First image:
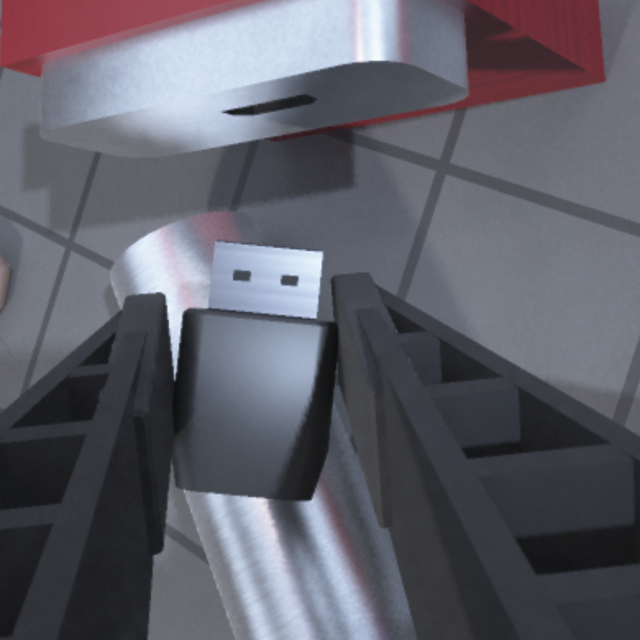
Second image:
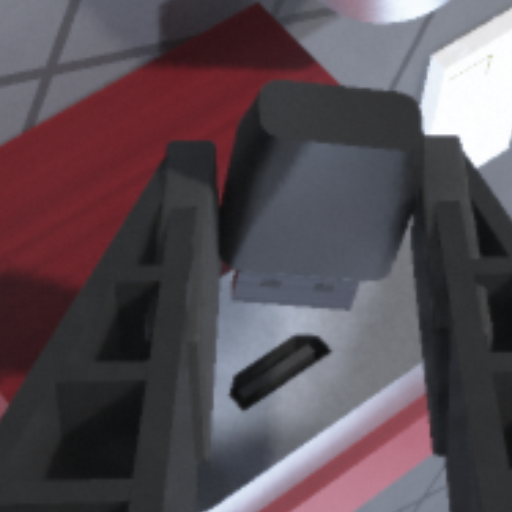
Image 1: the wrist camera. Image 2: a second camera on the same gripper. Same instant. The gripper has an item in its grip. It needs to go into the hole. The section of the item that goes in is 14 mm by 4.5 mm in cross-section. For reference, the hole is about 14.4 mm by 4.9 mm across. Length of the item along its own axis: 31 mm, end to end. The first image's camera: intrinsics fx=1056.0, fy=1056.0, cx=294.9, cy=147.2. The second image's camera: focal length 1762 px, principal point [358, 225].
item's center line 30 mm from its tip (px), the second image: [339, 122]
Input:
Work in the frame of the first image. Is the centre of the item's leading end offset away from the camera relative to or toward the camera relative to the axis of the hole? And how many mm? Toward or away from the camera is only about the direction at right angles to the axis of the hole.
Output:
toward, 0.4 mm
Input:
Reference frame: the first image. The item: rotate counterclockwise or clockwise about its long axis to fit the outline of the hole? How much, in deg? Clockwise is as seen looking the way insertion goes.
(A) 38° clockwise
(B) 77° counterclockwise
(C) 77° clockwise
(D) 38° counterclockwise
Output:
D
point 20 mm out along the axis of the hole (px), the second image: [284, 283]
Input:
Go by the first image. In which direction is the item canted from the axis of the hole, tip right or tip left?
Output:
right
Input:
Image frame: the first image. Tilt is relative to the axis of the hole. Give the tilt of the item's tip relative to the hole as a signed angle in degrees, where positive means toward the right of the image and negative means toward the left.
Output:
+7°
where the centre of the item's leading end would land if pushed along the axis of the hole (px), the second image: [282, 370]
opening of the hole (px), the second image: [276, 367]
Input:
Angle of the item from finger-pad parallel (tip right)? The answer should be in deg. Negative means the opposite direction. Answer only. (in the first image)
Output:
11
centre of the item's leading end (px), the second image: [290, 291]
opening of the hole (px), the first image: [271, 106]
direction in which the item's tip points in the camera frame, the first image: [0.10, -0.99, 0.14]
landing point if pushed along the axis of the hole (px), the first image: [266, 105]
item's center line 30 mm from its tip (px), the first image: [245, 480]
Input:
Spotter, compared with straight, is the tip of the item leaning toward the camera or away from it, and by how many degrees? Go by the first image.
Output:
Toward the camera, 4°
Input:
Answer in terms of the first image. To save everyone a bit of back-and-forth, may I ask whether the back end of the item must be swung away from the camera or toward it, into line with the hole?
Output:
Toward
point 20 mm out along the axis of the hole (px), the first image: [274, 253]
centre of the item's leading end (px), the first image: [269, 245]
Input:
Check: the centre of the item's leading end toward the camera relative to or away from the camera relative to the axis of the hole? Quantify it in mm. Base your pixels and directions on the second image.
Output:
toward, 0.3 mm
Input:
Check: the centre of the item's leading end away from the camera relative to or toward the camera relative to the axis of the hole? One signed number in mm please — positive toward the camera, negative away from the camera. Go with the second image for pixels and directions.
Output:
0.3
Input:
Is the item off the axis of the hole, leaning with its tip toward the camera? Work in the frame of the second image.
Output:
yes
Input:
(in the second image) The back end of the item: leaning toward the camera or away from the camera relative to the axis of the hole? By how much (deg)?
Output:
away, 5°
